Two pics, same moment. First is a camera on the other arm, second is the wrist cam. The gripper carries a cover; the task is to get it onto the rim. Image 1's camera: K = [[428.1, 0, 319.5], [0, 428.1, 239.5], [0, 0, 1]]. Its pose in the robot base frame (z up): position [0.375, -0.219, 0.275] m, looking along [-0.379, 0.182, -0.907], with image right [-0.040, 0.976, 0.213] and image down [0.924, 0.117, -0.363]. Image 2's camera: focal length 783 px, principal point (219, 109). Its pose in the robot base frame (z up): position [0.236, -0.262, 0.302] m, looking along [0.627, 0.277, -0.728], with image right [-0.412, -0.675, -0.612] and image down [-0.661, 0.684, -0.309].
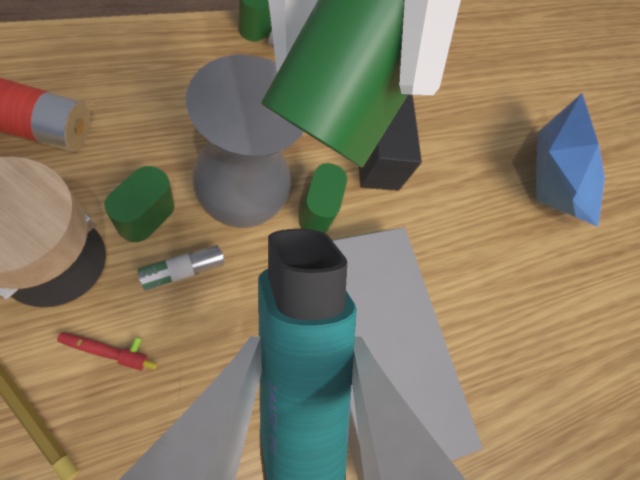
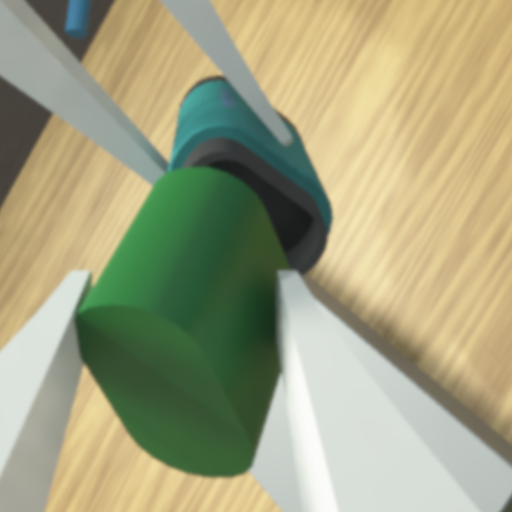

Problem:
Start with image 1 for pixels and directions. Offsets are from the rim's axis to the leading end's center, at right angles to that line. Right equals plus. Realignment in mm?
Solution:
-2.3 mm

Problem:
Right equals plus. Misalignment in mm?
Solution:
2.3 mm

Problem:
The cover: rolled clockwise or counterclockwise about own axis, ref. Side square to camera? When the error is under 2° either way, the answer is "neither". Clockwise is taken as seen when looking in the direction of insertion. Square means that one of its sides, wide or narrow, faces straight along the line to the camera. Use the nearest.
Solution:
Clockwise

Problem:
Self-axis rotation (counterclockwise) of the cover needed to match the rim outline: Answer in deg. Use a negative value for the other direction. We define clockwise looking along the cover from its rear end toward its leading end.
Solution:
+35

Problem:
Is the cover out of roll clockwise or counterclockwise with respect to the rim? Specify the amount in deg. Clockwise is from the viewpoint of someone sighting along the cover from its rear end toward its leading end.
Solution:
Clockwise, 35°

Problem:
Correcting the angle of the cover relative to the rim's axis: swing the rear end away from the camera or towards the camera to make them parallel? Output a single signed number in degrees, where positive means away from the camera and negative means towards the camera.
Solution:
-6

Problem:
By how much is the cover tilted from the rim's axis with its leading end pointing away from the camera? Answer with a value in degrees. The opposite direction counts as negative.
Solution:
-6

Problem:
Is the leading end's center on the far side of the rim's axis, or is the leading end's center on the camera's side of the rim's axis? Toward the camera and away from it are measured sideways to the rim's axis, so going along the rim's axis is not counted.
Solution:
Camera's side

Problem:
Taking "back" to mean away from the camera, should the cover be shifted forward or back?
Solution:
back

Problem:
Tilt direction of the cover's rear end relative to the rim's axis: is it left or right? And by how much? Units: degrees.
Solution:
Right, 30°

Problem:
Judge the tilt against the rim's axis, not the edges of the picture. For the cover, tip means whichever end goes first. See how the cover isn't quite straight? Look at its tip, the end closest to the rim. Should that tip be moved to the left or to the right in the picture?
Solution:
Right

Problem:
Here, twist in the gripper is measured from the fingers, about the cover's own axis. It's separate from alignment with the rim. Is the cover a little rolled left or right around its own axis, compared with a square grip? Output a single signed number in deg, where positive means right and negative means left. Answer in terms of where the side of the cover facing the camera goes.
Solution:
+22
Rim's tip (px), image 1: (304, 247)
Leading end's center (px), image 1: (316, 138)
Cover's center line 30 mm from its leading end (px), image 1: (381, 29)
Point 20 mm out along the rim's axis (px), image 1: (306, 180)
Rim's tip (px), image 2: (253, 216)
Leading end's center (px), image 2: (227, 252)
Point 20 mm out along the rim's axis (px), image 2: (259, 250)
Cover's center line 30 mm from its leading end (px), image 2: (169, 383)
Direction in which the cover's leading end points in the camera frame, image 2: [0.31, -0.56, 0.77]
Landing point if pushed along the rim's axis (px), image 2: (224, 198)
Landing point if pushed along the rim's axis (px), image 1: (312, 257)
